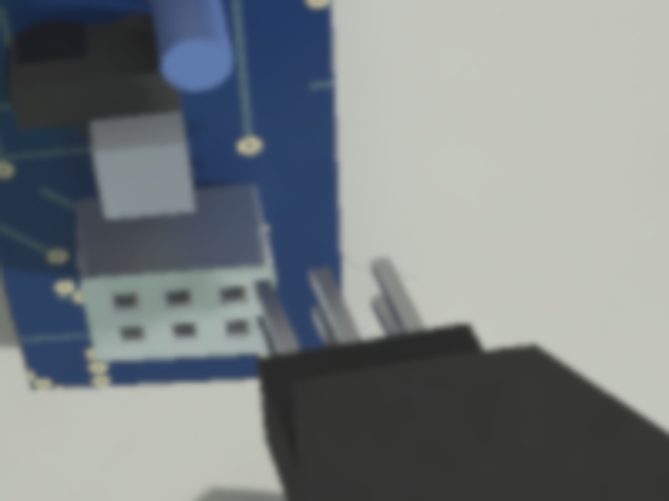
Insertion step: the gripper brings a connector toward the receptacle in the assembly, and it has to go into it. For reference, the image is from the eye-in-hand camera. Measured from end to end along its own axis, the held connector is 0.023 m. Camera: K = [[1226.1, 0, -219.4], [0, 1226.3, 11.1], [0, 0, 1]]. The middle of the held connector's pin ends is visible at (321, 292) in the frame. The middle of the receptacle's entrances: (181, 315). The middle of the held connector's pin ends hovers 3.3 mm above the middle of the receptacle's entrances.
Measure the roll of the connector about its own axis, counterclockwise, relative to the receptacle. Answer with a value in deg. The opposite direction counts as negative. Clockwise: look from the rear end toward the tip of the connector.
0
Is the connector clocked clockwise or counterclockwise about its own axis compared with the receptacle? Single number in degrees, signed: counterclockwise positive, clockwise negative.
0
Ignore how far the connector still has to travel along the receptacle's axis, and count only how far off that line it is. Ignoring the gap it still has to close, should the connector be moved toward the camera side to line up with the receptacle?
No
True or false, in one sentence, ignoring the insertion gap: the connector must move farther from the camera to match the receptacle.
True, it must move farther from the camera.
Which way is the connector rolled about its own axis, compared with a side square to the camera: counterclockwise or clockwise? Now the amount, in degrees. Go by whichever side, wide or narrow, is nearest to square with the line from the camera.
13 degrees clockwise
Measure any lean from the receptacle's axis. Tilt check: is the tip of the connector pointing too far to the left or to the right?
left
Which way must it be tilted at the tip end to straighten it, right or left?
right
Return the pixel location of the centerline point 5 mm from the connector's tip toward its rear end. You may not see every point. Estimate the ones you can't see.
(351, 358)
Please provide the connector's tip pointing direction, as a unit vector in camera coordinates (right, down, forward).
[0.00, -0.60, 0.80]
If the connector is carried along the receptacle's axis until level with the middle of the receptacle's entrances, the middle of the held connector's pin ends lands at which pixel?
(311, 252)
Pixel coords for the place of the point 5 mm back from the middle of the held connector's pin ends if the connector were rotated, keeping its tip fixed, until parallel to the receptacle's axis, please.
(337, 359)
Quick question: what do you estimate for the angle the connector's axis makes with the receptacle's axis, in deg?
9
